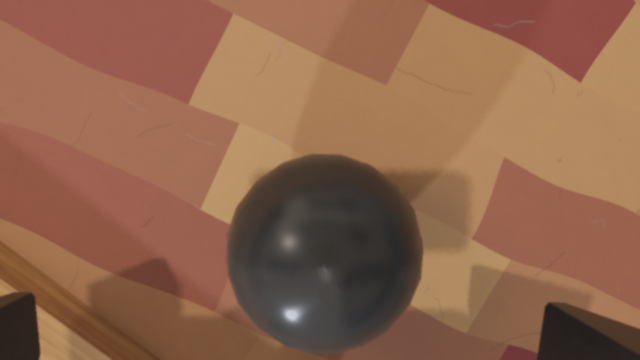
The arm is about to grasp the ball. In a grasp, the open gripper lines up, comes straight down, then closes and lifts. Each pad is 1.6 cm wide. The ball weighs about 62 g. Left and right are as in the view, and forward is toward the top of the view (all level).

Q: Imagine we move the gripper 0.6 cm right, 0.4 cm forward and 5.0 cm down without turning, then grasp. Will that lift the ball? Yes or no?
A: Yes
